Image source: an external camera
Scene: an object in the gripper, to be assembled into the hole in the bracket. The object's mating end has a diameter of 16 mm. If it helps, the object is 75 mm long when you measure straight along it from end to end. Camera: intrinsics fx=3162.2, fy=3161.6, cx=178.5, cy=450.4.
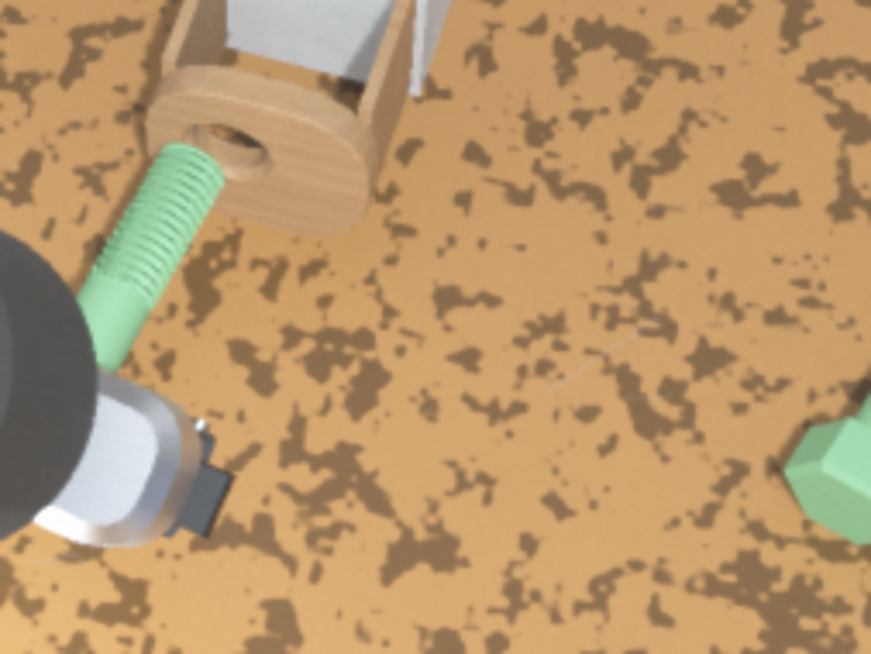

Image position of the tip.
[194, 164]
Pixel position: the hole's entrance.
[226, 152]
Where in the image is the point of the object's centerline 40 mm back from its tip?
[111, 309]
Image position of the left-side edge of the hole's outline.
[189, 138]
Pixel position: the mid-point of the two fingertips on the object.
[55, 413]
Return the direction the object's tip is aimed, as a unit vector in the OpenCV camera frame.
[0.45, -0.81, 0.39]
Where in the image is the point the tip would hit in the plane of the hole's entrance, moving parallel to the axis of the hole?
[201, 144]
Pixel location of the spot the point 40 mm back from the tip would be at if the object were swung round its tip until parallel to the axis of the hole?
[136, 317]
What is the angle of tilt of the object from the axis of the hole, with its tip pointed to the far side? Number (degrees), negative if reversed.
-2.1
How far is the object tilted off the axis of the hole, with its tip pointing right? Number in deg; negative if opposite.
8.2
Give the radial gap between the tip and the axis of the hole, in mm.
6 mm
